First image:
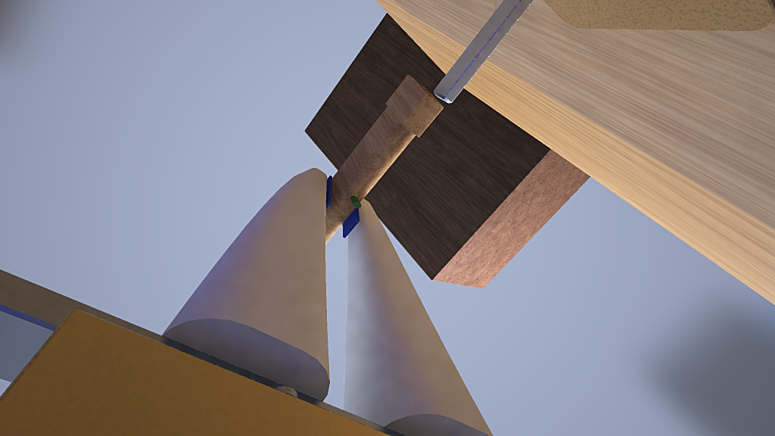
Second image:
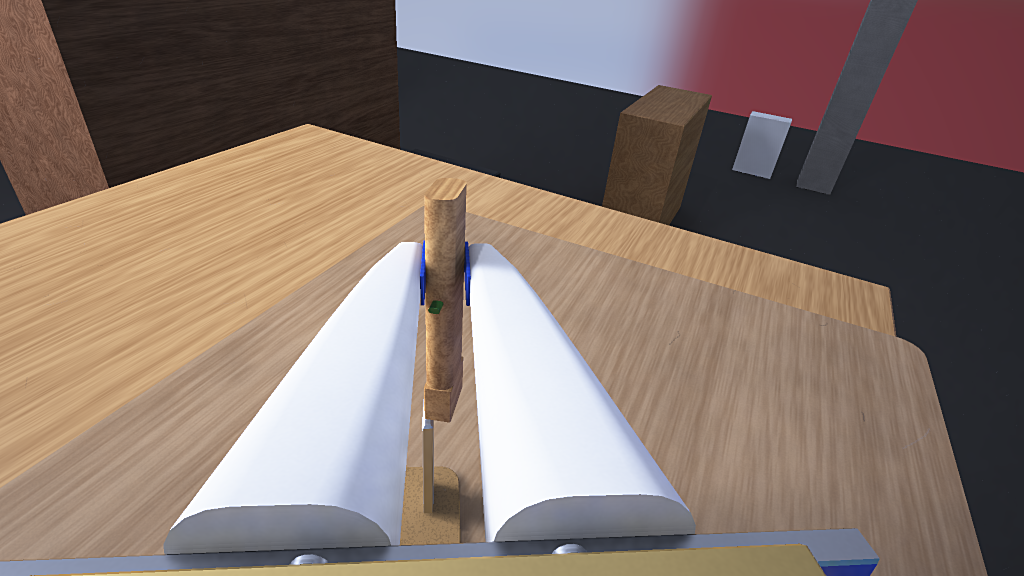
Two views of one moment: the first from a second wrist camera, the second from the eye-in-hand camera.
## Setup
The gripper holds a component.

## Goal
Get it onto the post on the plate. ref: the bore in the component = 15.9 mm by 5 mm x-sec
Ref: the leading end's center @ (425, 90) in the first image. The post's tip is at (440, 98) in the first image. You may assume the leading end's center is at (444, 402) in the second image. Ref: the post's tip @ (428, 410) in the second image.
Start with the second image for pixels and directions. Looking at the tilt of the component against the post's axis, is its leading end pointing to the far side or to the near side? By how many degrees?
near side, 5 degrees
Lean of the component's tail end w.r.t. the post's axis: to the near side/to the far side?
far side
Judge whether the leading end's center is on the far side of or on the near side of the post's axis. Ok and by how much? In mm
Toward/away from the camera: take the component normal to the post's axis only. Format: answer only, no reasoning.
far side, 3 mm
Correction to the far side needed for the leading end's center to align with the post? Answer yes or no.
no
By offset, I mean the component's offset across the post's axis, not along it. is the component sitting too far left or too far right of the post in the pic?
too far right
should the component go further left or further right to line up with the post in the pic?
further left
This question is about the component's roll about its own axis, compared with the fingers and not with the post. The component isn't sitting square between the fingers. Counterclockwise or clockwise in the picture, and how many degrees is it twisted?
Clockwise, 13°
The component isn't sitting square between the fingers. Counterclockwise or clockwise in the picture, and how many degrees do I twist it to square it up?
Counterclockwise, 13°
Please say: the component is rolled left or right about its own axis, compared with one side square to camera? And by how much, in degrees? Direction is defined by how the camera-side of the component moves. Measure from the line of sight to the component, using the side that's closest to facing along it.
left, 13 degrees
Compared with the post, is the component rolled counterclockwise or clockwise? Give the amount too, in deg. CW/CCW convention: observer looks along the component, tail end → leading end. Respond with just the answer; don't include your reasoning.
clockwise, 13 degrees
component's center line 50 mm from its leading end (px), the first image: (344, 191)
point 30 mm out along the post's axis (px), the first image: (389, 163)
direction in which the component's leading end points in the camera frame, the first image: [0.62, -0.71, -0.34]
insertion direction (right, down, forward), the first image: [0.61, -0.75, -0.26]
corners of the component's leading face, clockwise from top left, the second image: (438, 382), (462, 386), (450, 423), (423, 419)
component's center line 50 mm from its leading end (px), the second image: (445, 279)
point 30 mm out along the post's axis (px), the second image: (428, 346)
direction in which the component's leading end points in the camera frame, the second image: [-0.06, 0.87, 0.49]
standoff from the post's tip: 1 mm
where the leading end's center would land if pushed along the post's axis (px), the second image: (444, 404)
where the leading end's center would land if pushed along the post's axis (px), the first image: (427, 87)
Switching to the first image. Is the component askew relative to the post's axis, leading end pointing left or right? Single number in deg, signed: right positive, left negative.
1
